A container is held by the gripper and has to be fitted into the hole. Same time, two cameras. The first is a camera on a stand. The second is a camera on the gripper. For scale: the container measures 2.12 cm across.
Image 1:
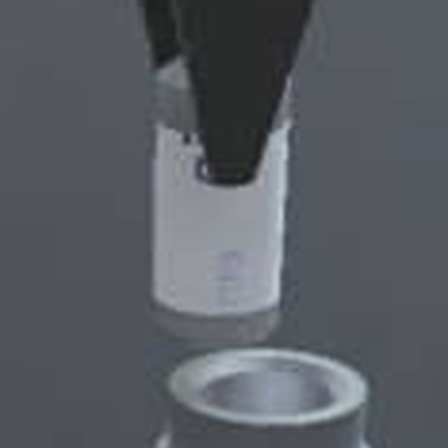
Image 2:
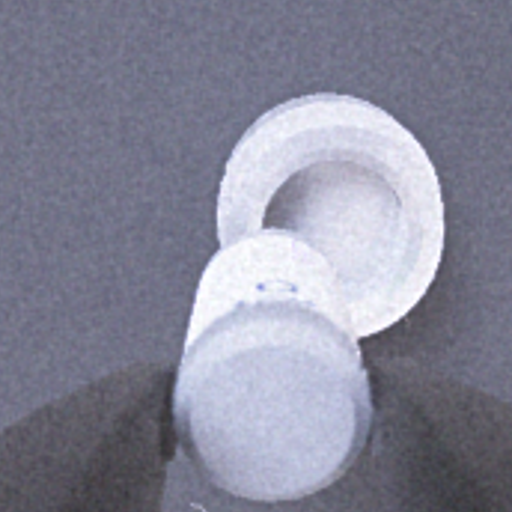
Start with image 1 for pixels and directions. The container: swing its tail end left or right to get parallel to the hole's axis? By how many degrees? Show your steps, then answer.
Leading end at (214, 331)
20 mm back along its center line: (218, 218)
If it were straight, that would be at (218, 218)
The difference has a component of 0.0 px right
At about 6.05 px/mm, that's 0.0 / 6.05 = 0.0 mm
Its tail end leans asin(0.0 / 20) = 0° that way
So: 0 degrees
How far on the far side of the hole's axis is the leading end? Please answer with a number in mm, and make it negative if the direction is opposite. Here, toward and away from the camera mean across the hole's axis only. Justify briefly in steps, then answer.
Image 1: leading end at (214, 331), hole at (267, 385)
Image 2: leading end at (270, 295), hole at (334, 238)
Let g be the gap along the axis, d the offset away from image 1's camera, and s the offset to the right in image 1
s ≈ -9.3 mm
In image 1 it looks 8.9 mm out along the axis: 0.93 g + 0.38 d + 0.01 s = 8.9
In image 2 it looks -11.5 mm across the axis (right is positive): -0.85 d + 0.53 s = -11.5
Solving: g = 6.5 mm, d = 7.7 mm
So: 7.7
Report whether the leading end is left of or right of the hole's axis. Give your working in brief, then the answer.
Leading end at (214, 331), hole at (267, 385)
Gap along the axis ≈ 6.5 mm
Pushed straight in, it lands at (213, 366)
Its miss has a component of 54.9 px left
Scale that way ≈ 5.88 px/mm
Offset = 54.9 / 5.88 = 9.3 mm
So: left
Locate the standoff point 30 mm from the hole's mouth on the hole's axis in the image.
(276, 212)
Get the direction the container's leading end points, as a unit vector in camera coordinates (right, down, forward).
[0.00, 0.89, 0.47]
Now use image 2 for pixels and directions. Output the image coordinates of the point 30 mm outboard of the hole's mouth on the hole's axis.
(351, 295)
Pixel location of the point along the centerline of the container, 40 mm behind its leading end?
(272, 402)
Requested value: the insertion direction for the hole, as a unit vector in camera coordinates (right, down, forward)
[-0.02, -0.41, 0.91]
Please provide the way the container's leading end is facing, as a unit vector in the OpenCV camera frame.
[-0.02, -0.41, 0.91]
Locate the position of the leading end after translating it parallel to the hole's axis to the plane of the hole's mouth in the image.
(270, 283)
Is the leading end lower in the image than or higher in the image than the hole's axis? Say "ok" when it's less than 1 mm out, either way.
lower
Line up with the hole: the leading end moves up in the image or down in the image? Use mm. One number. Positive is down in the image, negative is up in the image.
-7.1
